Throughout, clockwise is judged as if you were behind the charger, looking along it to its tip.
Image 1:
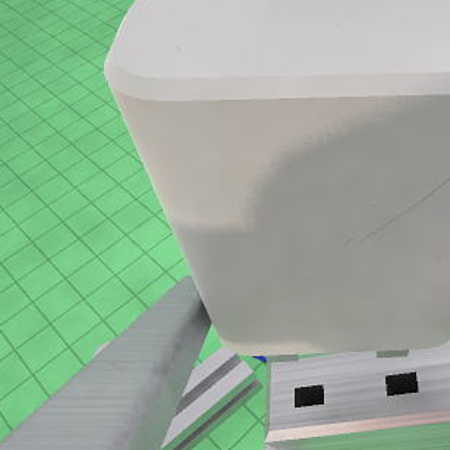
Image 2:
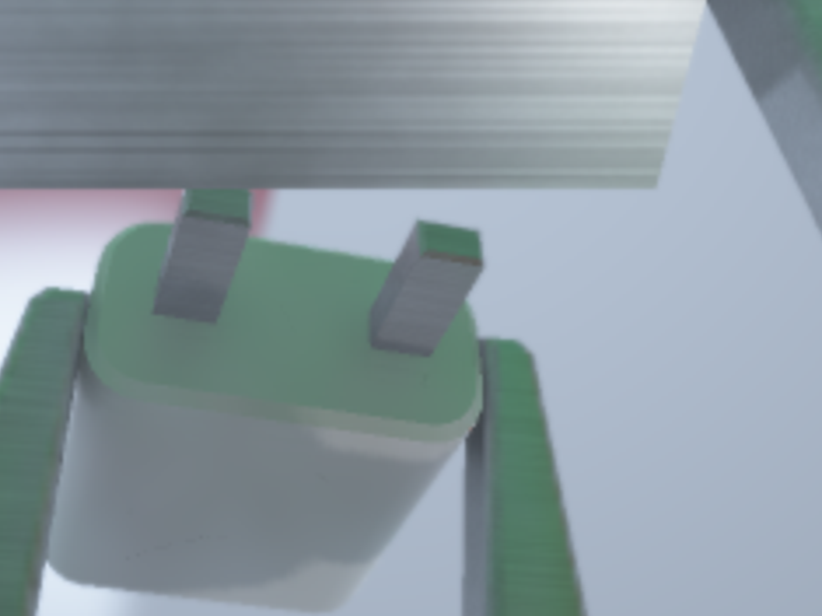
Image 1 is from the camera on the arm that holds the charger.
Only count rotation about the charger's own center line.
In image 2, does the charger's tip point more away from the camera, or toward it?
toward
